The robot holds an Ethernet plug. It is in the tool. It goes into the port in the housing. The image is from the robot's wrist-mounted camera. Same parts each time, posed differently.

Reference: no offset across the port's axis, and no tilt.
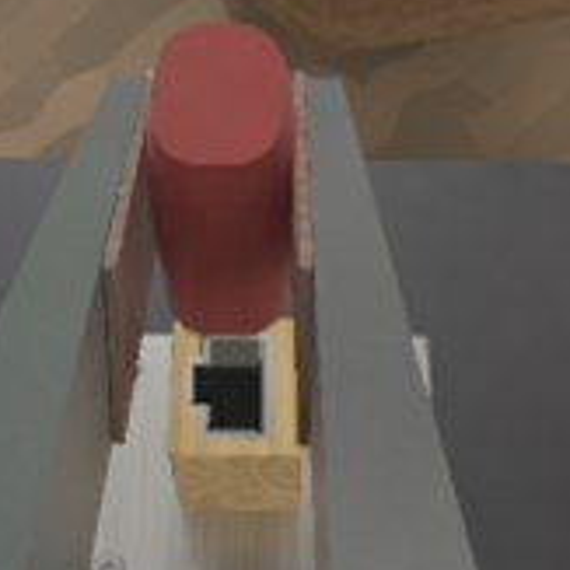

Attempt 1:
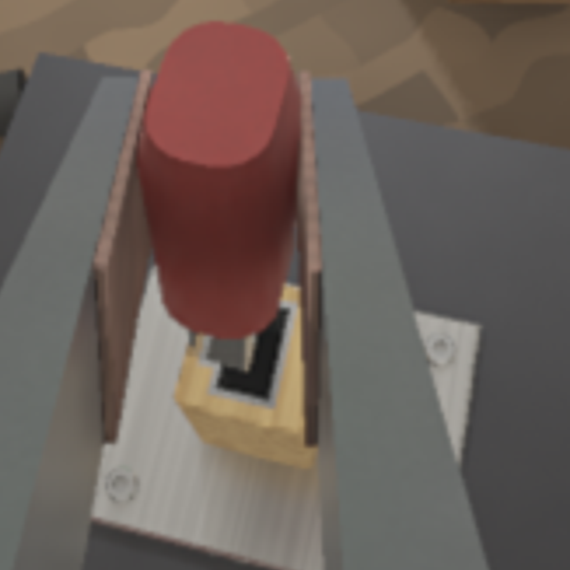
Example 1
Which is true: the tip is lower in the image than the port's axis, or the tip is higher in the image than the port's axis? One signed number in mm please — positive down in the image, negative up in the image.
1.7
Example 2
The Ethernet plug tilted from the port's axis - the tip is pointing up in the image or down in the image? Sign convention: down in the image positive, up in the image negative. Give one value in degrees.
6
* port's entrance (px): [253, 348]
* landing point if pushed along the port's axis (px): [248, 361]
